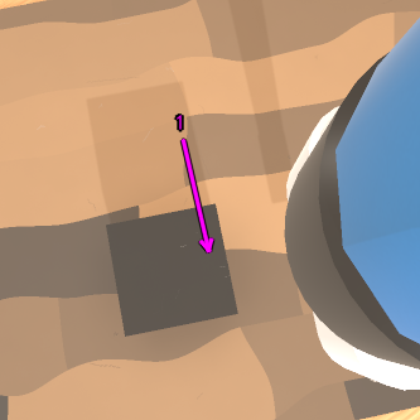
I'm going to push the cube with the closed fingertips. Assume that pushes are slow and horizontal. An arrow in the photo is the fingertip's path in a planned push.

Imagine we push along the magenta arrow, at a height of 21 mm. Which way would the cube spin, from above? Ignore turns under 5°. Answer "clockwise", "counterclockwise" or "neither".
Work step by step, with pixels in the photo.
The push goes from (183, 140) to (208, 250).
In the photo, it goes mostly down.
The center of mass is at (175, 273).
The push's line passes right of the center of mass.
Pushing down, right of the center of mass, turns it clockwise.
Answer: clockwise
